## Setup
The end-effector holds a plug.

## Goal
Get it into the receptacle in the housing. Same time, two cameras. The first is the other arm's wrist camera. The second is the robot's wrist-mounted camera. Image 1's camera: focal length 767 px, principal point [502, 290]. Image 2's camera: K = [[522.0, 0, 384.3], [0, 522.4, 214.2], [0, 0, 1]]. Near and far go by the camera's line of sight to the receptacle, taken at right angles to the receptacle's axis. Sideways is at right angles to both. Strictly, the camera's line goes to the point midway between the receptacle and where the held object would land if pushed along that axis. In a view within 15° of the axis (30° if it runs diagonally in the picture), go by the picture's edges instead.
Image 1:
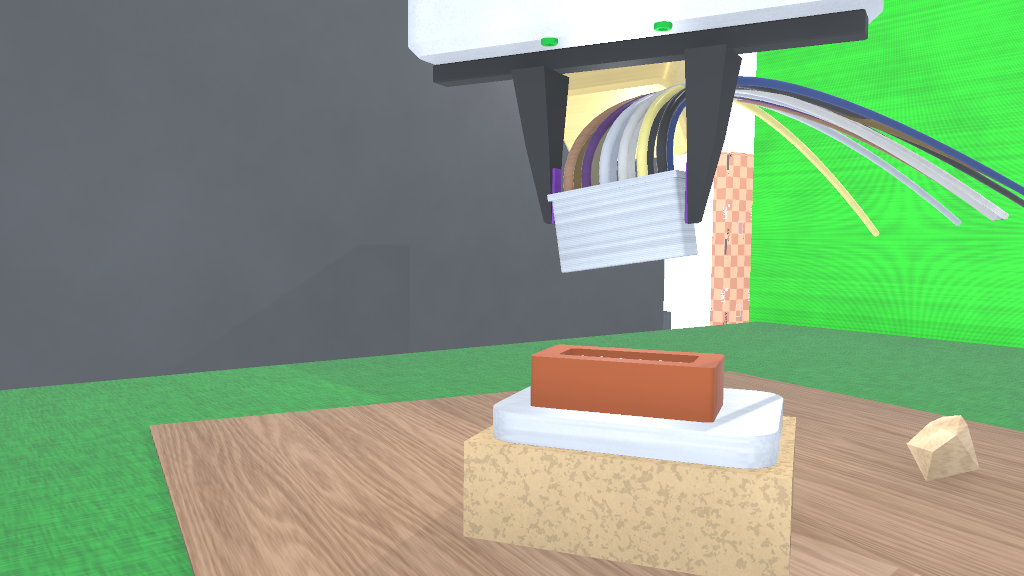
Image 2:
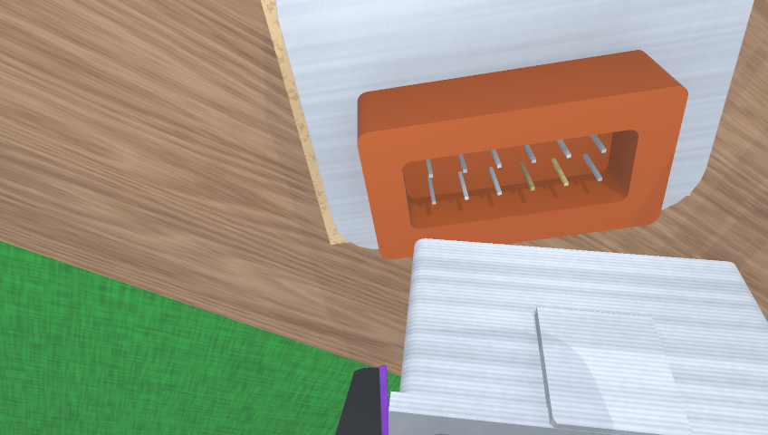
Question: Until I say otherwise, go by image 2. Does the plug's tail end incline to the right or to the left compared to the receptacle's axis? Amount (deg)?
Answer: 8 deg left

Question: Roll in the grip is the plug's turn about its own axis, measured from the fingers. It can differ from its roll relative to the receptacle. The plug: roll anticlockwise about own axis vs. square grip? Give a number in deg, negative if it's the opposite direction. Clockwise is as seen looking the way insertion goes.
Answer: 0

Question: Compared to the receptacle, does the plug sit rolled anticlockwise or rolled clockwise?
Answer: Clockwise

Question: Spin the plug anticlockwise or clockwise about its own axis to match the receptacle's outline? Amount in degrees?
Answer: 8 deg anticlockwise

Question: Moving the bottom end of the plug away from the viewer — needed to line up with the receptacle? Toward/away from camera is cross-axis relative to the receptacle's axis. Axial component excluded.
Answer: Yes

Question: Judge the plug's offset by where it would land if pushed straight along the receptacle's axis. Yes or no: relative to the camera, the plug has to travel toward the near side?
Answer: No

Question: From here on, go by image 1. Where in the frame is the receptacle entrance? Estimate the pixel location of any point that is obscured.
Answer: [628, 355]

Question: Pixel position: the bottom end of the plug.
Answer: [628, 264]

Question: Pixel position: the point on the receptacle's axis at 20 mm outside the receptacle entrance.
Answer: [629, 288]

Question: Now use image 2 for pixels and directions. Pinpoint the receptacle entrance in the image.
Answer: [518, 182]

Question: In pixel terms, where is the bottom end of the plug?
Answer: [560, 288]

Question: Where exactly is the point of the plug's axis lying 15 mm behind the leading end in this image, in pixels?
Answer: [579, 389]

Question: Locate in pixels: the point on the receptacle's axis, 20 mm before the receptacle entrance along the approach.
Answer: [551, 261]

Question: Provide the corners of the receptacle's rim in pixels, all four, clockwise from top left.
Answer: [401, 163], [640, 128], [627, 200], [411, 230]

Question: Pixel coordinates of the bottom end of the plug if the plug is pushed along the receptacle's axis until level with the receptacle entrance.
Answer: [512, 172]

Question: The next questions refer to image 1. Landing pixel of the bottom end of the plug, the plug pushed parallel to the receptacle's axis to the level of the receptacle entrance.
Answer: [626, 353]

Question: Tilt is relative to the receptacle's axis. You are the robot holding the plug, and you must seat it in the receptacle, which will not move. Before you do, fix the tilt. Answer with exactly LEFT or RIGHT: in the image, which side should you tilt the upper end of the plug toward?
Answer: RIGHT

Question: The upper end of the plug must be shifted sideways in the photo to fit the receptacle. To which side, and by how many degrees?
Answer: Right, 9°
